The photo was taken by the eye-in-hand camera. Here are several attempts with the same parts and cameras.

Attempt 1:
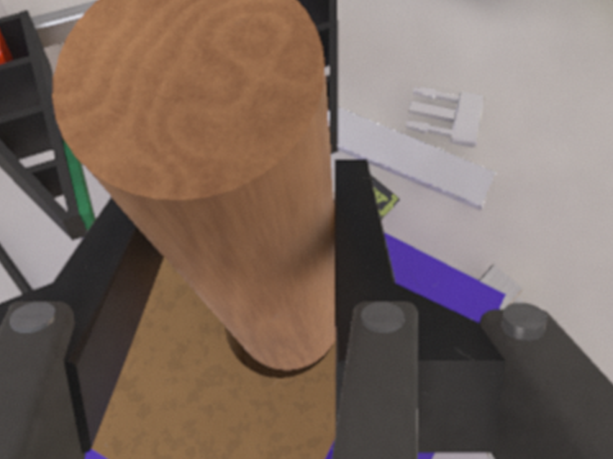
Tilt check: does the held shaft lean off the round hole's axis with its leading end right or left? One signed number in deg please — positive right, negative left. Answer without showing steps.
1
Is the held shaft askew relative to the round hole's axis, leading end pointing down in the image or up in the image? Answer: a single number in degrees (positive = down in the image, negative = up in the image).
0
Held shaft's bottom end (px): (288, 314)
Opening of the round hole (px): (281, 318)

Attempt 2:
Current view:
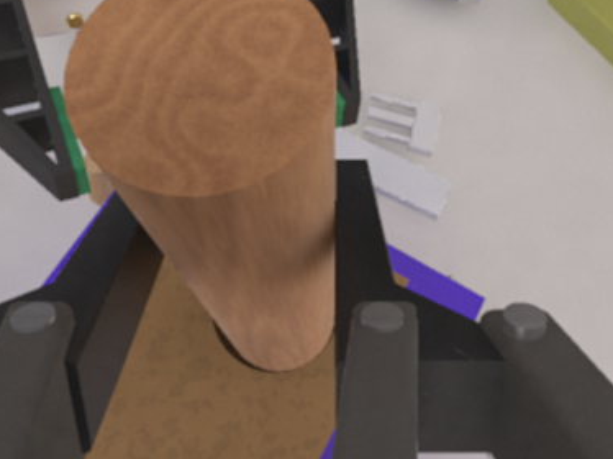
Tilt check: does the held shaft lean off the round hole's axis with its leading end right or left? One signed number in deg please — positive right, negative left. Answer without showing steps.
8
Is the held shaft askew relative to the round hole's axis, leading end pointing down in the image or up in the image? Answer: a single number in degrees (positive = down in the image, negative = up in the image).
-2
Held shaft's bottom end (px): (280, 316)
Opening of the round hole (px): (275, 307)

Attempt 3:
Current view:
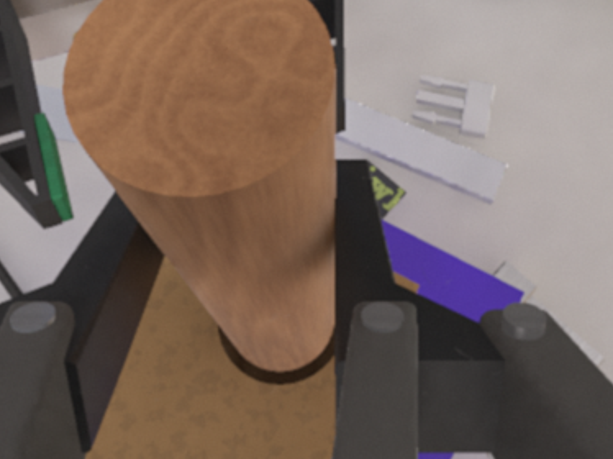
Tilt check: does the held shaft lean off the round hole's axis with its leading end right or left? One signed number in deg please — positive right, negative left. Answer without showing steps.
0
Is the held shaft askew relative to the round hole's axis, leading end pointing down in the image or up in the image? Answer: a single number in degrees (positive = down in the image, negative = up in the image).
0
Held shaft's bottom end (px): (281, 316)
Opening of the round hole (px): (281, 318)

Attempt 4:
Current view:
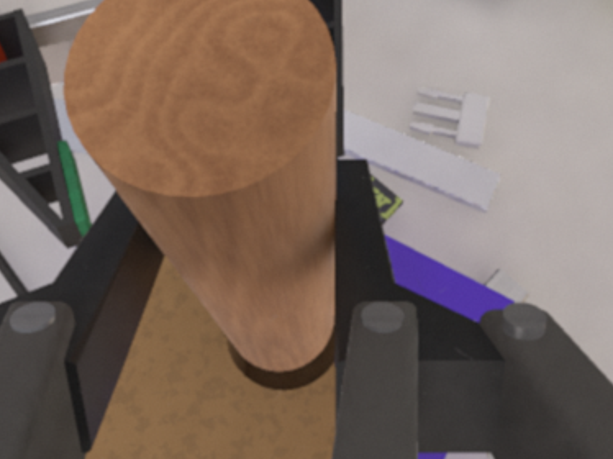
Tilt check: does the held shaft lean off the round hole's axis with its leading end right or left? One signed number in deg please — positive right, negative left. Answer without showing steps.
0
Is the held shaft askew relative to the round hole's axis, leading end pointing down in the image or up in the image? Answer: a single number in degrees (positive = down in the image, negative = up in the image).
0
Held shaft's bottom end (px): (280, 316)
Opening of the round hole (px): (284, 328)

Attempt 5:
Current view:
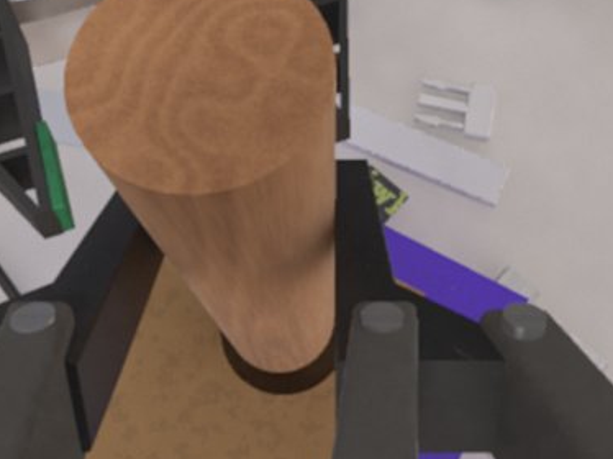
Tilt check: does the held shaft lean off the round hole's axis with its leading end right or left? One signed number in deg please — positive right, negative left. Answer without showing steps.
0
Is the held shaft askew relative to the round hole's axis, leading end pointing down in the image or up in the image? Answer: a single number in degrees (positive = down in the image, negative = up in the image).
0
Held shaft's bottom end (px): (280, 317)
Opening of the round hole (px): (284, 327)
